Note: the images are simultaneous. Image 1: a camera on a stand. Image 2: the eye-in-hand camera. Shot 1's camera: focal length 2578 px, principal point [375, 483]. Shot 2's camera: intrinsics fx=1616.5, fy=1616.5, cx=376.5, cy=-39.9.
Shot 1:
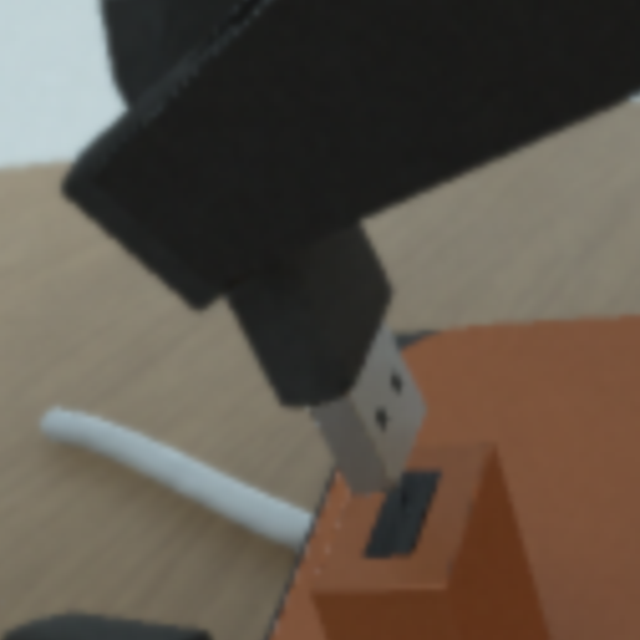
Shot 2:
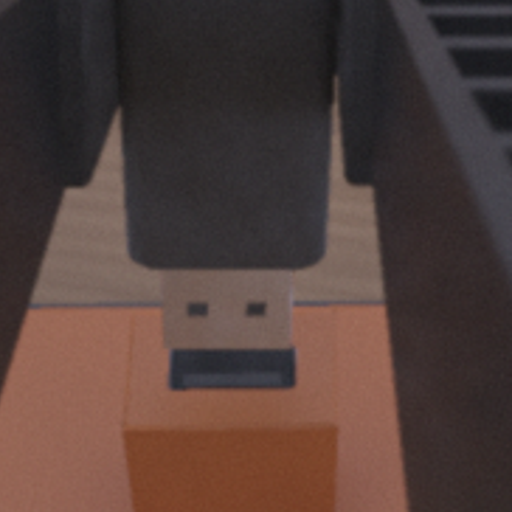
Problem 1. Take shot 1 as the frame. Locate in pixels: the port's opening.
[403, 512]
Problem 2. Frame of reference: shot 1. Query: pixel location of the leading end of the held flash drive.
[391, 453]
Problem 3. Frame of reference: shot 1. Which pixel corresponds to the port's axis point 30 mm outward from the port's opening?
[318, 248]
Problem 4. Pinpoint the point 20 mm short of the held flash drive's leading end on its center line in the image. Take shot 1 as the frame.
[303, 276]
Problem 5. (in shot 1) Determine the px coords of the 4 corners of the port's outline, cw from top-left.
[393, 470], [443, 468], [412, 556], [361, 558]
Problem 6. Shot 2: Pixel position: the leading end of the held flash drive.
[227, 332]
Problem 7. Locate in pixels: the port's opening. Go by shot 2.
[232, 367]
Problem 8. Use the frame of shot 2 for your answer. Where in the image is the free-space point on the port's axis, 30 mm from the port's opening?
[223, 176]
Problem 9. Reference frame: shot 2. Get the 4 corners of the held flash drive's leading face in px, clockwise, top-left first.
[165, 314], [291, 314], [291, 351], [162, 350]
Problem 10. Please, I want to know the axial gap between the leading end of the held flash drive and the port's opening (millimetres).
7.3 mm
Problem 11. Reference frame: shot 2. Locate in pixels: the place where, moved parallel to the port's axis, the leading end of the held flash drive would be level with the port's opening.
[229, 374]
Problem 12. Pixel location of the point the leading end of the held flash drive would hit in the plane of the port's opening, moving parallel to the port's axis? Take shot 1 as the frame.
[410, 514]
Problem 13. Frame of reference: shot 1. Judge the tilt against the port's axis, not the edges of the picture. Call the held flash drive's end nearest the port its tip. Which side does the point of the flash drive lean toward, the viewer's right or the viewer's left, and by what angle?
The viewer's right, 7.4°
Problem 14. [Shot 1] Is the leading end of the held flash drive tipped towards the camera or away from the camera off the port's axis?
Towards
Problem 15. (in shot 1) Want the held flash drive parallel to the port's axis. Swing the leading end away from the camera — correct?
Yes
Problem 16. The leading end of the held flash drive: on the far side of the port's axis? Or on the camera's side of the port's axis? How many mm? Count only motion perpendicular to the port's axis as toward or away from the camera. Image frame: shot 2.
Camera's side, 0.8 mm
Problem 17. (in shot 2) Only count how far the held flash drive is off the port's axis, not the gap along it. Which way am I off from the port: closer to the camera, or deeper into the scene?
Closer to the camera.
